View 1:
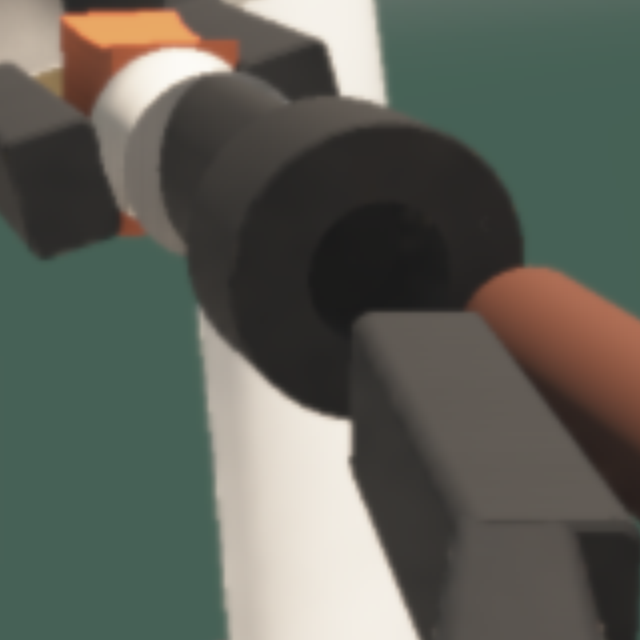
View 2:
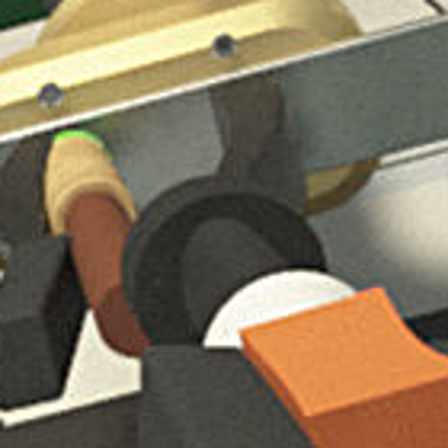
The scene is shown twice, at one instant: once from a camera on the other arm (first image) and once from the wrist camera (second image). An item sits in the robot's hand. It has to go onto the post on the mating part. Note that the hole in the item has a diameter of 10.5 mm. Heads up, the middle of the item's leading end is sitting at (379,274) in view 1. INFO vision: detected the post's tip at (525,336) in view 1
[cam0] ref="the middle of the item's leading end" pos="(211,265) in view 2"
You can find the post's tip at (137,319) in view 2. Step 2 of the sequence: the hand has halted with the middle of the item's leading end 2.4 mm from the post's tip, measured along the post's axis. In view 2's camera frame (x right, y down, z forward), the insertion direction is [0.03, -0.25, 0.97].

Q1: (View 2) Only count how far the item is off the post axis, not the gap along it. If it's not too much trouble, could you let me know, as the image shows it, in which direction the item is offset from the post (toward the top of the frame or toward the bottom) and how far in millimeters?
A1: Toward the top of the frame, 7.2 mm
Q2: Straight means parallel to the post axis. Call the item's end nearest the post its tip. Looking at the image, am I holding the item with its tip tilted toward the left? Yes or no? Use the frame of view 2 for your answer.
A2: Yes
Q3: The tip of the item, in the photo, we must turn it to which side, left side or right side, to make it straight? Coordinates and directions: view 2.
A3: right
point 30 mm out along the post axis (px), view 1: (395,245)
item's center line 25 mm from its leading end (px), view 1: (278,207)
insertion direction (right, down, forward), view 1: [0.15, 0.26, -0.95]
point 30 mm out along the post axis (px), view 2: (166,386)
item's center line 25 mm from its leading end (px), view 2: (253,314)
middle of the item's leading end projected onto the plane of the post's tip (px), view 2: (208,261)
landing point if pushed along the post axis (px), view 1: (390,282)
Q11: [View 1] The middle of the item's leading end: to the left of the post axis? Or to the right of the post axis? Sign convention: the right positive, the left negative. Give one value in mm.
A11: -10.1
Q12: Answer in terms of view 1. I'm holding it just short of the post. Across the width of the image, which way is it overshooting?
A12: To the left.
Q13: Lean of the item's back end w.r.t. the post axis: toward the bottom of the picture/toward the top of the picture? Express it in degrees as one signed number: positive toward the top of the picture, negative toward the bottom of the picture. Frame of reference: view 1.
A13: 0
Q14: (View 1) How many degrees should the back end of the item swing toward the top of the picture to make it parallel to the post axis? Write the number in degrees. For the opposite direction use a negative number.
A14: 0
